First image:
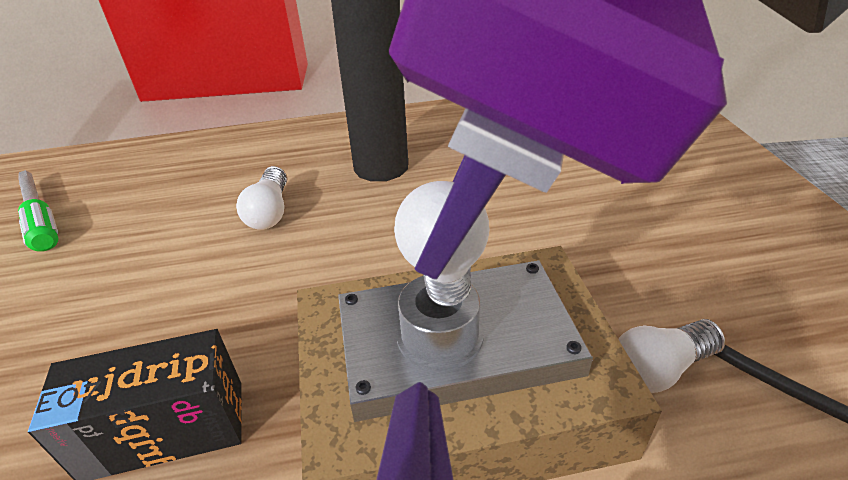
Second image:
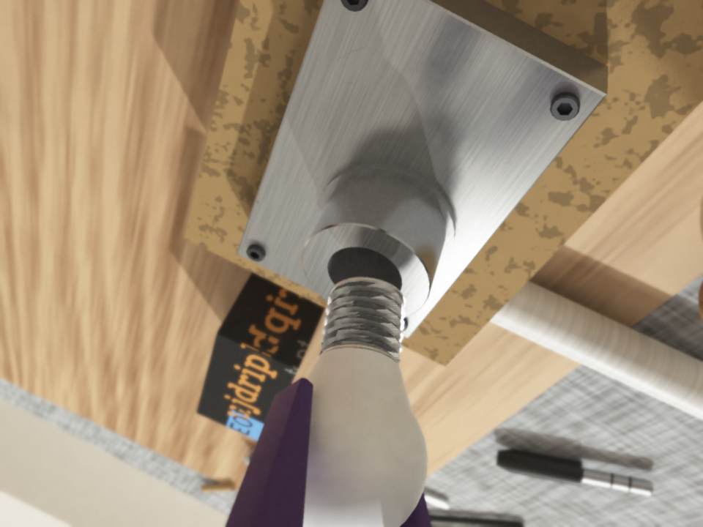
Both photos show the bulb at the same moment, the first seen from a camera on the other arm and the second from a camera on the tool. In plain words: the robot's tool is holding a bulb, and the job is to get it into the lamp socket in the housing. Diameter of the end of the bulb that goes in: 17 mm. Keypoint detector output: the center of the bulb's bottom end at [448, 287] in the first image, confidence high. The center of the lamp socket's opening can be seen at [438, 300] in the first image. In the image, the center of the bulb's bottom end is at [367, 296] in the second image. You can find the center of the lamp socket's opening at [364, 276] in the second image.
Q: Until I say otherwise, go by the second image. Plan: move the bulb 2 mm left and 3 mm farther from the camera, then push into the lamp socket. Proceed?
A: Not yet. Swing the bulb's back end 12 degrees left and 8 degrees closer to the camera, pivoting on its leading end. Then make that move, and slide it straight in.

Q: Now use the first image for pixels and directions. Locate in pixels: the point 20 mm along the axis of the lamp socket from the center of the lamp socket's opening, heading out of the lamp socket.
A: [437, 261]

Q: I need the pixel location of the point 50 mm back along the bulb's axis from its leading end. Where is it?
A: [438, 199]

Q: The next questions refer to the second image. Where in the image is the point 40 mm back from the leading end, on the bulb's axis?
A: [344, 482]

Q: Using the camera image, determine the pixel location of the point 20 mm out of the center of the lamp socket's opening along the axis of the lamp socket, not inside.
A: [337, 341]

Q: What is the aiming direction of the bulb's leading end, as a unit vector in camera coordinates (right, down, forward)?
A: [0.12, -0.81, 0.57]

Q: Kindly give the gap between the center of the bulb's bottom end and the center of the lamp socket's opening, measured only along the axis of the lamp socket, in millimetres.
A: 8 mm

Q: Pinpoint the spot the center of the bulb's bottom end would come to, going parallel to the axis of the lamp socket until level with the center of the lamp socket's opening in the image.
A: [377, 270]

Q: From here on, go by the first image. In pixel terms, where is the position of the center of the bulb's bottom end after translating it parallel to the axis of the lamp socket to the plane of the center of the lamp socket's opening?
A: [449, 302]
